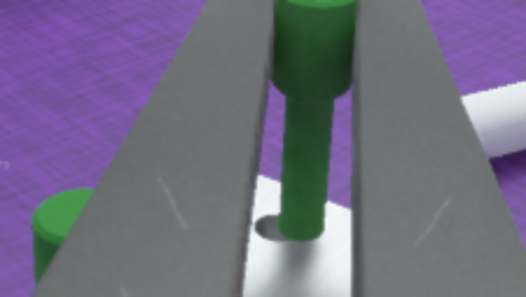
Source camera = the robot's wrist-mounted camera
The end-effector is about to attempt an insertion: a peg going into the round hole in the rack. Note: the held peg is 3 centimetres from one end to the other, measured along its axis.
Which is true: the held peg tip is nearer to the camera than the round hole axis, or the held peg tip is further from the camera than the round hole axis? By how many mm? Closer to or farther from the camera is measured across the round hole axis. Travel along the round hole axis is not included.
2.0 mm nearer
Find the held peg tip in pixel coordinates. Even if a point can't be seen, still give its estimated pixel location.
(301,227)
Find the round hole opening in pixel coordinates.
(277,227)
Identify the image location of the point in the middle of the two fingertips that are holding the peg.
(315,15)
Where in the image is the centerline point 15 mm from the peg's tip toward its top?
(309,111)
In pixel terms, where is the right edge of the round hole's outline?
(301,229)
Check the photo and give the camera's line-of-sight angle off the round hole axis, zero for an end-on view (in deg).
55
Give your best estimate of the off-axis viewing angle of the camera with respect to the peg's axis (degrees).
55
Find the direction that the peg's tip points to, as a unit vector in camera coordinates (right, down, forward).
[-0.05, 0.90, 0.43]
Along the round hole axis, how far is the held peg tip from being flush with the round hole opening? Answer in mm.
1.6 mm
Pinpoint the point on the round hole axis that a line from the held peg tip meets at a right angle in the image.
(277,215)
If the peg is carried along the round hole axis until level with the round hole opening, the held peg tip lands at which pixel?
(300,239)
